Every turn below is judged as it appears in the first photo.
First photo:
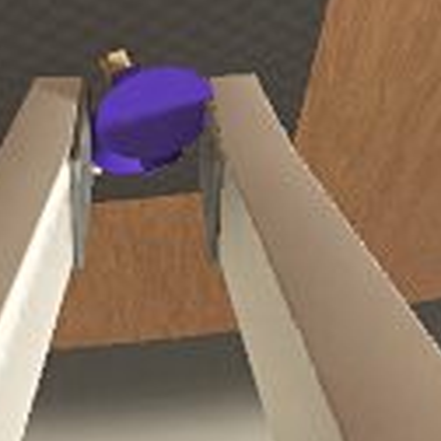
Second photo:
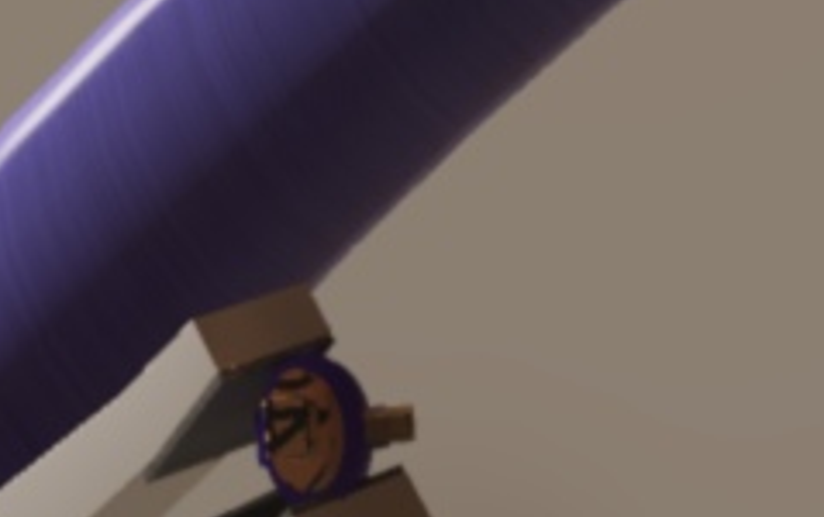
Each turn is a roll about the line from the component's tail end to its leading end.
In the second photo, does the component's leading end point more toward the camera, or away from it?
Toward
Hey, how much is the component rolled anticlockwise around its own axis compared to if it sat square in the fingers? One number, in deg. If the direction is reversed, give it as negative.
24
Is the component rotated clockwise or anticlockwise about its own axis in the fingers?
Anticlockwise
